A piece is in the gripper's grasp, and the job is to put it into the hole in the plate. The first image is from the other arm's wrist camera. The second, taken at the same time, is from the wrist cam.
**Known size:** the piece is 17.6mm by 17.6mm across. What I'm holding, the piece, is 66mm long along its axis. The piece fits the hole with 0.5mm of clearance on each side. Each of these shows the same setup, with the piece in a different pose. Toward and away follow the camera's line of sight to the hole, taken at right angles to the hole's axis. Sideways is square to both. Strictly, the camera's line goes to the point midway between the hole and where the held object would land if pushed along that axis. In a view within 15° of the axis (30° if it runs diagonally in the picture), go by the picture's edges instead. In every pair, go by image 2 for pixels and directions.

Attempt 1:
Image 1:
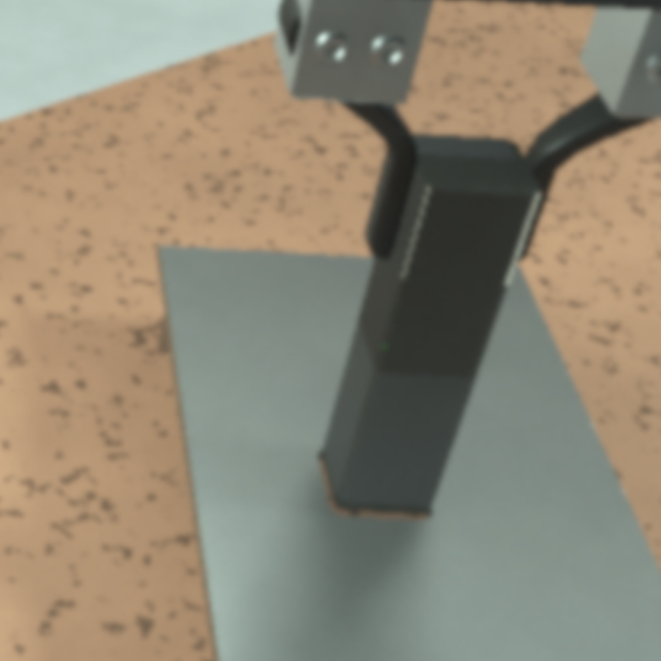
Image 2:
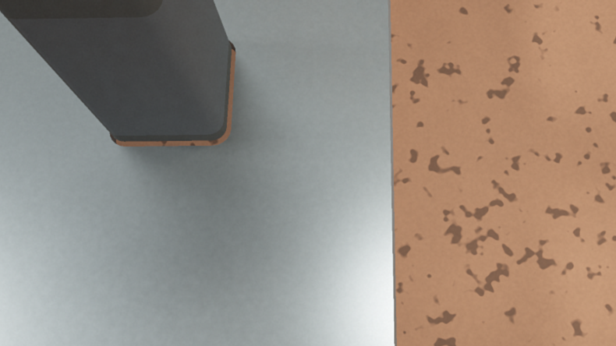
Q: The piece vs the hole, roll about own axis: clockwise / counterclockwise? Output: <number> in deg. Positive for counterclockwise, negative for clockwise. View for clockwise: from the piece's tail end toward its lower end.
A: 0

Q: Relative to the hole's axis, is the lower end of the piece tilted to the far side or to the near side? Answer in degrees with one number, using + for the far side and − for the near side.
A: 0

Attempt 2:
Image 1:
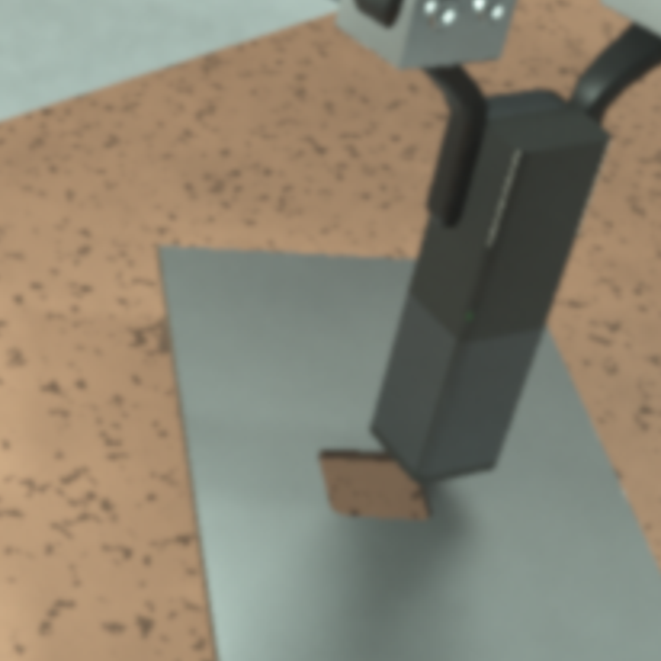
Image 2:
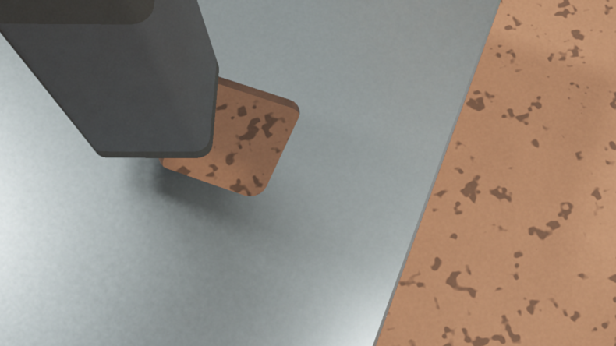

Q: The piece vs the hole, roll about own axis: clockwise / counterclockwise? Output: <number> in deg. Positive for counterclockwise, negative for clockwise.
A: +20

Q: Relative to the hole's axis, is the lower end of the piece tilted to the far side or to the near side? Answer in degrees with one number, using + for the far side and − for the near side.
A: +1
